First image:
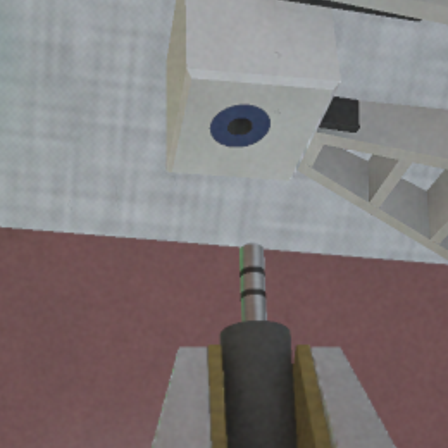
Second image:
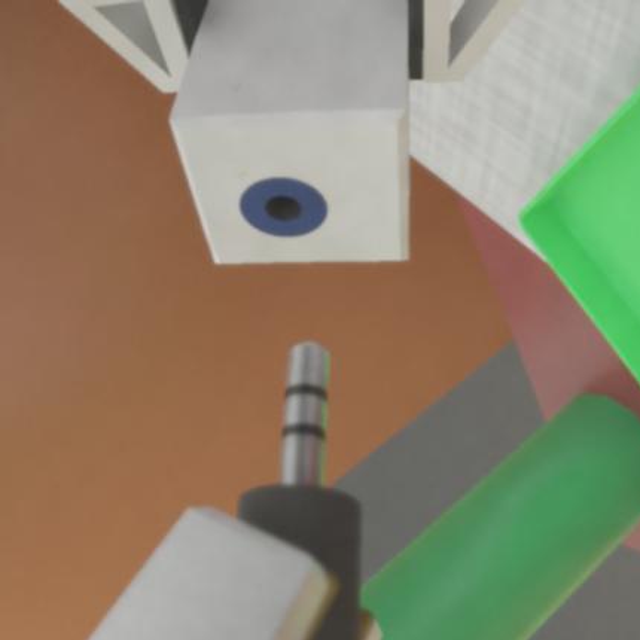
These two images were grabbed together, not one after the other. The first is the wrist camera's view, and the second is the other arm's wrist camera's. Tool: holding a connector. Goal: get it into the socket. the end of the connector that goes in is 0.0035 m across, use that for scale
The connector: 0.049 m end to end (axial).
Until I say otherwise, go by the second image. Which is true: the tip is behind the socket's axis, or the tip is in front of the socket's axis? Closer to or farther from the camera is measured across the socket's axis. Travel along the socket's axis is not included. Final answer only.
in front
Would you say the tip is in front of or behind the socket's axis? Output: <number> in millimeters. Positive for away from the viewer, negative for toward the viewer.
-3
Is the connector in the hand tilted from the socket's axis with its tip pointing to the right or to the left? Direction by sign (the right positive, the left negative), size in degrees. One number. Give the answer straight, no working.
-1
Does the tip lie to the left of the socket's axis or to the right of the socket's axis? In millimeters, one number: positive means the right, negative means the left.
4
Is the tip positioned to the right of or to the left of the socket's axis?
right
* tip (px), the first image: (251, 246)
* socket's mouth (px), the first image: (239, 126)
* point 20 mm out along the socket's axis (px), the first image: (246, 241)
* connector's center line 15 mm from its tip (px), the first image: (254, 341)
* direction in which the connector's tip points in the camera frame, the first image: [0.03, -0.93, 0.36]
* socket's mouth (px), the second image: (283, 208)
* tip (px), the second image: (309, 350)
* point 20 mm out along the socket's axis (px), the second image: (261, 381)
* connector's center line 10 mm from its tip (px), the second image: (302, 458)
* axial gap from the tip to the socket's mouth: 18 mm
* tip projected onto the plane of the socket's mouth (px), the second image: (323, 194)
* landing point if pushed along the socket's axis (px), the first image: (245, 147)
